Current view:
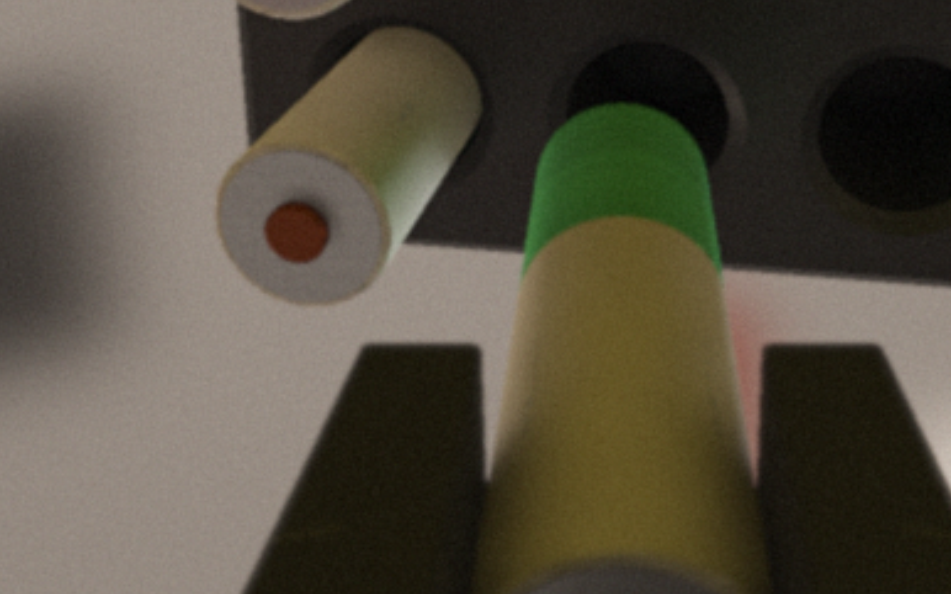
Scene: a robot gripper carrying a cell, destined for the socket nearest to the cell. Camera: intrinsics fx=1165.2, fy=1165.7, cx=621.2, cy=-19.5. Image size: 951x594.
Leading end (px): [621, 180]
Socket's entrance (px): [644, 125]
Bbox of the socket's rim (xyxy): [563, 47, 728, 201]
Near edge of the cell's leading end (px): [643, 104]
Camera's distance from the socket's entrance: 11.1 cm
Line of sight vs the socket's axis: 23.9°
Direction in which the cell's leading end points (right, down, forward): [0.00, -0.28, 0.96]
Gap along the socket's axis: 11.8 mm
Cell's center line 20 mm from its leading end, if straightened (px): [583, 308]
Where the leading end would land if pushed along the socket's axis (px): [637, 125]
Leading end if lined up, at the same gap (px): [629, 180]

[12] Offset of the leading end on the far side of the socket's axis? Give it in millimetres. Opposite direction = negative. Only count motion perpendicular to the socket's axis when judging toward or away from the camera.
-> 0.2

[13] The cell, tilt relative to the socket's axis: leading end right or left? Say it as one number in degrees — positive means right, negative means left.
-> -7.2

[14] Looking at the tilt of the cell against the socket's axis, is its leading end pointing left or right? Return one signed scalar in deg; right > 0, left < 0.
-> -7.2

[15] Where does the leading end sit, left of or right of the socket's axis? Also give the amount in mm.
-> 0.6 mm left

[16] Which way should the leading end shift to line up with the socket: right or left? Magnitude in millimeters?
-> 0.6 mm right
